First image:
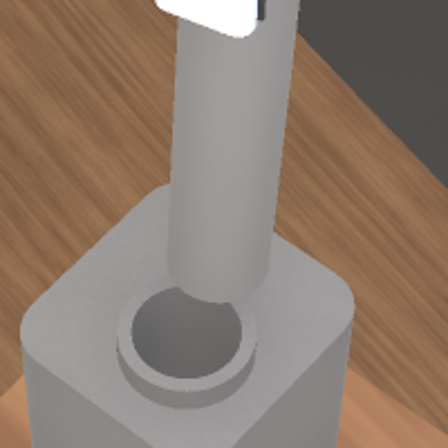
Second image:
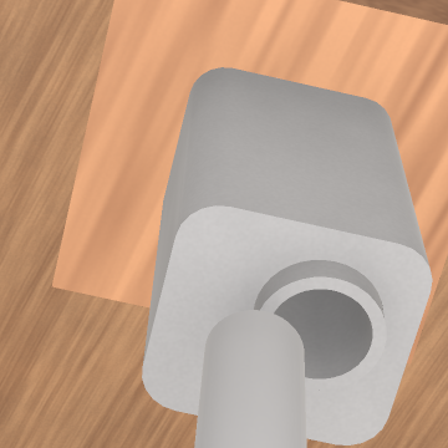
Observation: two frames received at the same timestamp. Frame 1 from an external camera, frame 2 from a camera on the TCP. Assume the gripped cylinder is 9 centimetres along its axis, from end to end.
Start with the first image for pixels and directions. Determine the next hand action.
Shift the gripped cylinder 4 mm to the left and 10 mm nearer to the camera. Then guide it straight in.
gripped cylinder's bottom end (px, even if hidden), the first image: (217, 268)
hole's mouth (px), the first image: (186, 331)
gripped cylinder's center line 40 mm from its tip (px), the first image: (231, 97)
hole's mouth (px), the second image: (320, 334)
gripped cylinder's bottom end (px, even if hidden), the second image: (254, 346)
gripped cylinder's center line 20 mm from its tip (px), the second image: (251, 426)
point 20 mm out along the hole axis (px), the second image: (327, 414)
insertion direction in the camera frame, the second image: [0.03, -0.33, 0.94]
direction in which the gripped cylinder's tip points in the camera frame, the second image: [0.06, -0.31, 0.95]
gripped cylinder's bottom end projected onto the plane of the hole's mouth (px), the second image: (254, 334)
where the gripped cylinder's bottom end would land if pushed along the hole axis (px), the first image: (216, 280)
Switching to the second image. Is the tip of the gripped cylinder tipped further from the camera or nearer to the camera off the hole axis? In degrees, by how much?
further, 1°
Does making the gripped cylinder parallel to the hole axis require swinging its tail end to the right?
yes
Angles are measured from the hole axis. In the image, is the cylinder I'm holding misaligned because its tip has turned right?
Yes
